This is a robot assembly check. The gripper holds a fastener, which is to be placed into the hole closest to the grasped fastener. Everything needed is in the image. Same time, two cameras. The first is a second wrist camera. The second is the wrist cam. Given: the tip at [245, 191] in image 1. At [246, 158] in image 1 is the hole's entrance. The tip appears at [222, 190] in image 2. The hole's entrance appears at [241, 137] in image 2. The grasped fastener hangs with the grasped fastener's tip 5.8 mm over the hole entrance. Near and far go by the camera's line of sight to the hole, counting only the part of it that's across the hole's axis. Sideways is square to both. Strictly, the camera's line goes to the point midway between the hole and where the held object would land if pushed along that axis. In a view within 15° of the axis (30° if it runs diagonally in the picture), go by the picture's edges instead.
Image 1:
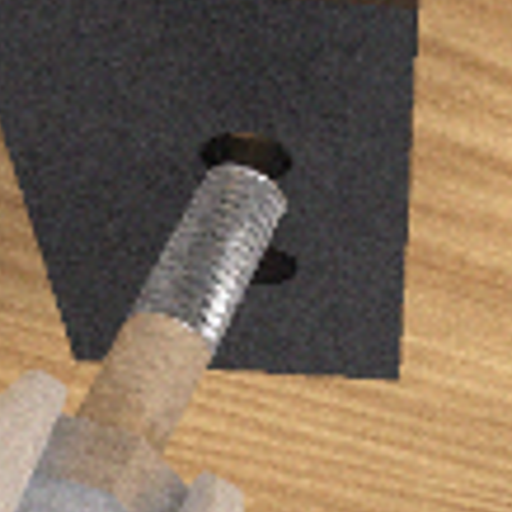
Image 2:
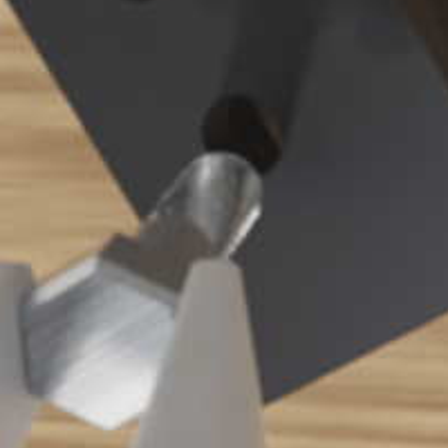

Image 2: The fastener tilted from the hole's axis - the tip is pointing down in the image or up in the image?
up
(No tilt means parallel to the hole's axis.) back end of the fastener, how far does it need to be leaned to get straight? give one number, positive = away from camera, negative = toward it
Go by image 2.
+13°
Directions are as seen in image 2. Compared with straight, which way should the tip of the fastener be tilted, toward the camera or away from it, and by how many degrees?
Toward the camera, 13°
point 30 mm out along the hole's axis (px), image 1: [198, 453]
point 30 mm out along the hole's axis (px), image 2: [56, 246]
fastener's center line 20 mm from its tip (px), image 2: [162, 270]
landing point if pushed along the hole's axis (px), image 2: [252, 171]
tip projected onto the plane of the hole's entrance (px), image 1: [254, 139]
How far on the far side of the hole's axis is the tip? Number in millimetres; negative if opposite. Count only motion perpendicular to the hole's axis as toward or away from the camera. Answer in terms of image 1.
-3.5
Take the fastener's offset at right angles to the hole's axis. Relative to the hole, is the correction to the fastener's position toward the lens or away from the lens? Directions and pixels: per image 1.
Away from the lens
